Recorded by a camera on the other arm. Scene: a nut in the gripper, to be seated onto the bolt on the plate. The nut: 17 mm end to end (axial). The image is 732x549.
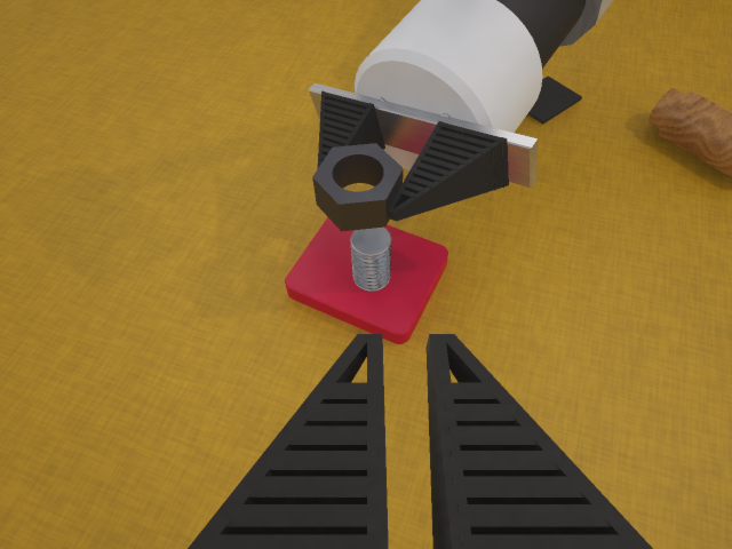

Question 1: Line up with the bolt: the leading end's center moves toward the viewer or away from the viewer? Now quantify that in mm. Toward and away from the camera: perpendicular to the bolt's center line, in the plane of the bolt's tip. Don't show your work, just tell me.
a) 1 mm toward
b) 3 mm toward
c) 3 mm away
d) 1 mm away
a
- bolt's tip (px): [370, 238]
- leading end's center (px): [359, 200]
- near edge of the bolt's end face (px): [371, 254]
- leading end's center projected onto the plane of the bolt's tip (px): [361, 236]
